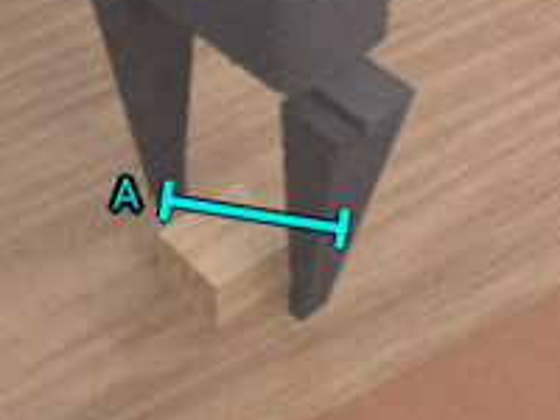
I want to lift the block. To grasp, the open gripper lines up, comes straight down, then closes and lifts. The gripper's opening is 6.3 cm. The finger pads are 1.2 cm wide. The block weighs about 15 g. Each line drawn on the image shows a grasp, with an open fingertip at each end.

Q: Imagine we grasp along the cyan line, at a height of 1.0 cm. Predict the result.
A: It slips out as the fingers close.
